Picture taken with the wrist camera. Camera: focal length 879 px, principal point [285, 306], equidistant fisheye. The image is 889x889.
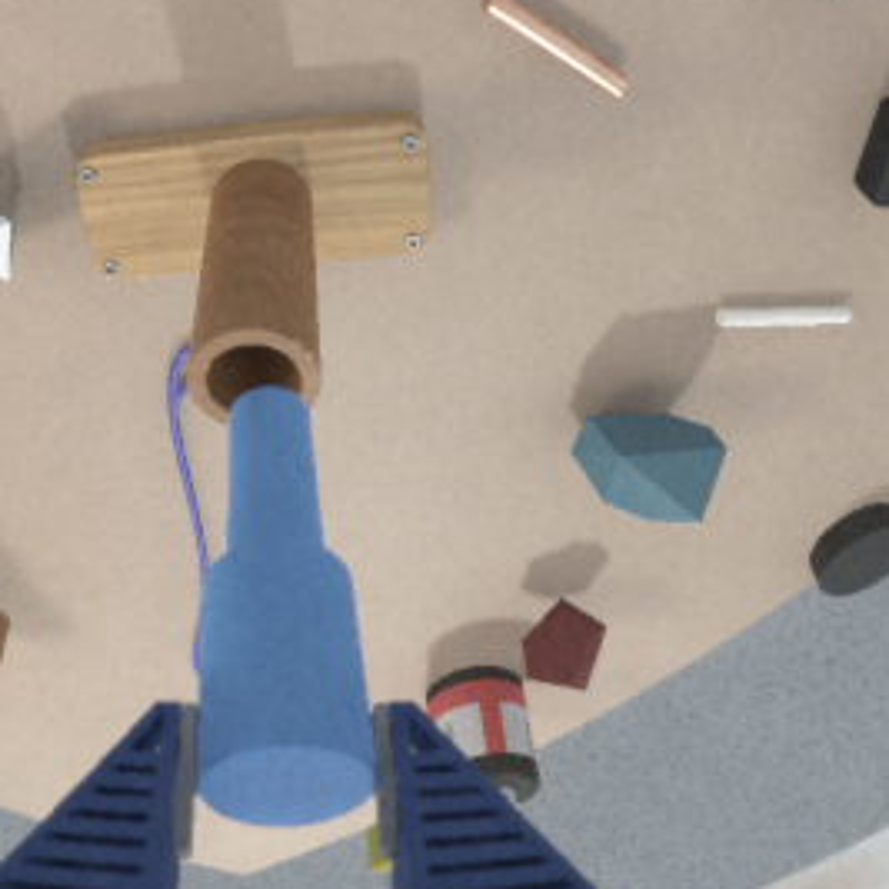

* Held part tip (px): [269, 420]
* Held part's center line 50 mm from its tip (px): [278, 615]
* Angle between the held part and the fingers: 6°
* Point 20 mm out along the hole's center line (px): [250, 448]
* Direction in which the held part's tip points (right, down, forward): [-0.04, -0.50, 0.87]
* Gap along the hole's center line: 17 mm
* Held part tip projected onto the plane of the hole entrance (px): [270, 364]
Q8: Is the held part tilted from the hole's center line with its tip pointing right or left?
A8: Left
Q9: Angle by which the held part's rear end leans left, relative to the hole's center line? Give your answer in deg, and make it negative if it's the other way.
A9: -2
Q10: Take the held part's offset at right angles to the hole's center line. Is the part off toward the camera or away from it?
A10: toward
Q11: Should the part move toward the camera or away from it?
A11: away
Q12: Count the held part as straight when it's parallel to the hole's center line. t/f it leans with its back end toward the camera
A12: true
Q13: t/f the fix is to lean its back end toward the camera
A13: false
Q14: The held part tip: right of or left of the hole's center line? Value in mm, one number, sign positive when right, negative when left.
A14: 4
